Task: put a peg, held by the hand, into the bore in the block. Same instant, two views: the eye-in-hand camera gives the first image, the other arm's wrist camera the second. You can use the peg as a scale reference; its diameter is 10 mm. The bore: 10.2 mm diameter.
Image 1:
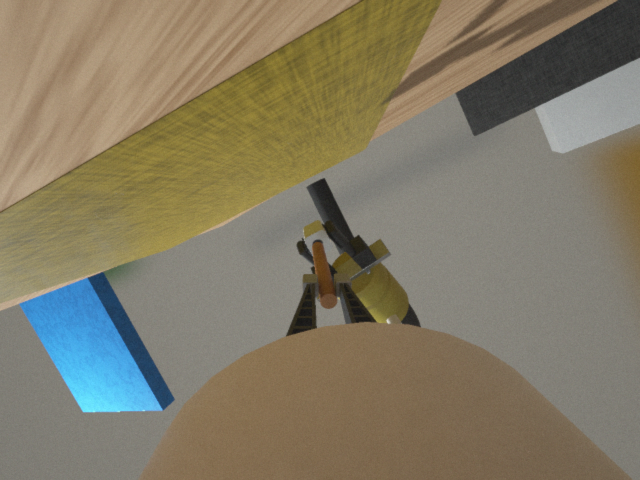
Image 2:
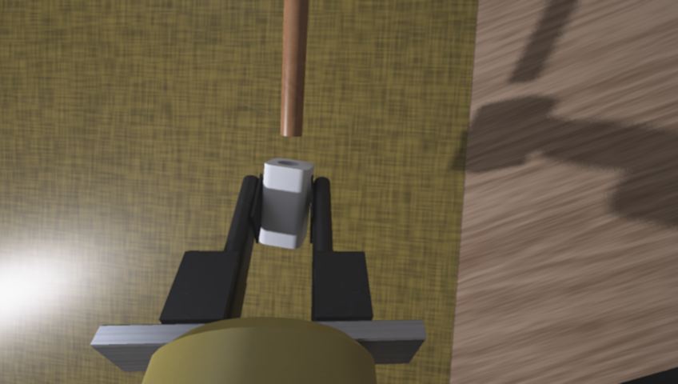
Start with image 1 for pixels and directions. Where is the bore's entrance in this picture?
[317, 244]

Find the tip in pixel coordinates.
[317, 247]

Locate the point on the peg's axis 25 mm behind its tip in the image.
[320, 260]

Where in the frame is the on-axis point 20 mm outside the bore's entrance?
[320, 252]

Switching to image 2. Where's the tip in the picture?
[291, 135]

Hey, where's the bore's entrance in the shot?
[288, 163]

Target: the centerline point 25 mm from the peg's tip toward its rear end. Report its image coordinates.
[293, 77]

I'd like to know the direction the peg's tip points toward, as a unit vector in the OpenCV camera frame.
[-0.09, 0.95, 0.30]

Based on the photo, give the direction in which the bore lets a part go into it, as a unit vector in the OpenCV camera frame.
[-0.13, 0.96, 0.26]

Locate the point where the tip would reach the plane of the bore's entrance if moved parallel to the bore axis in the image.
[288, 162]

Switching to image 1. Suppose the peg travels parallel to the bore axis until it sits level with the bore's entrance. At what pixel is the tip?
[316, 242]

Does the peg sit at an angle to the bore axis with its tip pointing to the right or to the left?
right

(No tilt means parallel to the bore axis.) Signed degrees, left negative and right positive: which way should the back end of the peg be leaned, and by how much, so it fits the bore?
+2°

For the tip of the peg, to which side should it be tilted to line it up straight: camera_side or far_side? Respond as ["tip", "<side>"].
["tip", "far_side"]

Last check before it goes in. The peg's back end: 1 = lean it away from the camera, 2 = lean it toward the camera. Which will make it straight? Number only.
2

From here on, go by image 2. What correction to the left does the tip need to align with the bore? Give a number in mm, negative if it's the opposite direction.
0.2

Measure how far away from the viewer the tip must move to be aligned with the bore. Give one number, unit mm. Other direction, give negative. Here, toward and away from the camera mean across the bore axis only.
-2.2
